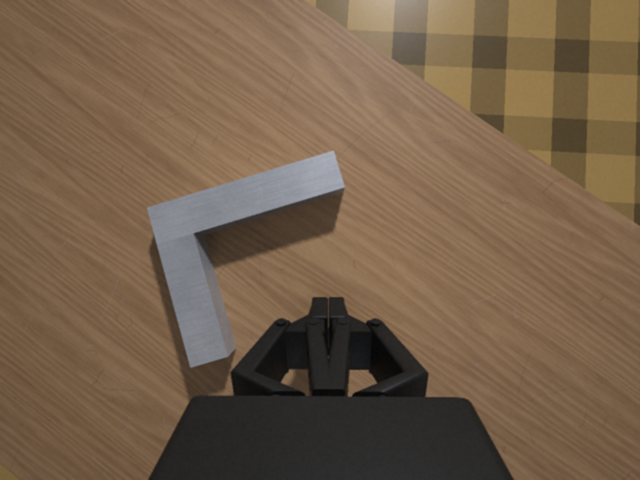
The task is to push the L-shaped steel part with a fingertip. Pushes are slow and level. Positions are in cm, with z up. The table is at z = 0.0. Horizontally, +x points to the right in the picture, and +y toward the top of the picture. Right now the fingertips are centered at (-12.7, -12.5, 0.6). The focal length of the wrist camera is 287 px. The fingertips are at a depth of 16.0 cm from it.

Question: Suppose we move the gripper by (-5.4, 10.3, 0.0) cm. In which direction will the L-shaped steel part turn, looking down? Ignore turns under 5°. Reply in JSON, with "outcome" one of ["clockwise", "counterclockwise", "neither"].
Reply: {"outcome": "counterclockwise"}
